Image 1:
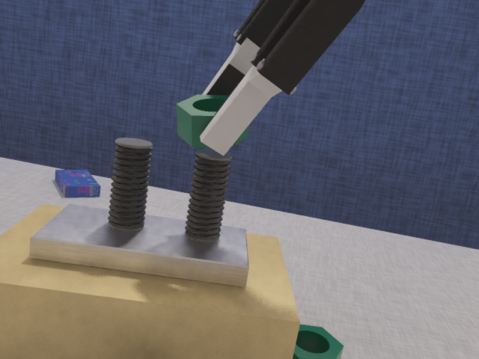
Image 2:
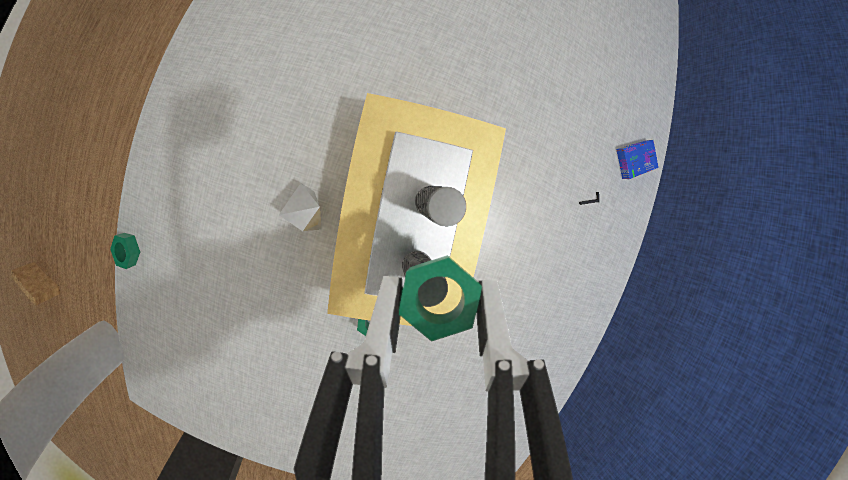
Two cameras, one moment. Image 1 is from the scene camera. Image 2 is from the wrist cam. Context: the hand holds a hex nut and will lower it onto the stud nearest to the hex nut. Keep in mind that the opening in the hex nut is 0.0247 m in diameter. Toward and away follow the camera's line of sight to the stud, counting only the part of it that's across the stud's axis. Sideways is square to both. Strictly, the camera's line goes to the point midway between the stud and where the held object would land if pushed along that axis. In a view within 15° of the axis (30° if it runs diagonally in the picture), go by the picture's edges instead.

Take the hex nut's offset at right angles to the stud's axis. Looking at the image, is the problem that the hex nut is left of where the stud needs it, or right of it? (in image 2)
It's right of it.
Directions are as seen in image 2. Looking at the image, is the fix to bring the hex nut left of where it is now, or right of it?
The fix is to bring it left.
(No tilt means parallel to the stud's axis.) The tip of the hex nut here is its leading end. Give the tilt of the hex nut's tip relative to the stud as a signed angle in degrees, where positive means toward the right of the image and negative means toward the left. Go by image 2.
+6°
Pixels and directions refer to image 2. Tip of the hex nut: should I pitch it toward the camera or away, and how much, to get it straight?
Toward, 14°
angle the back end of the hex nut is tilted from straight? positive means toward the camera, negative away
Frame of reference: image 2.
+14°
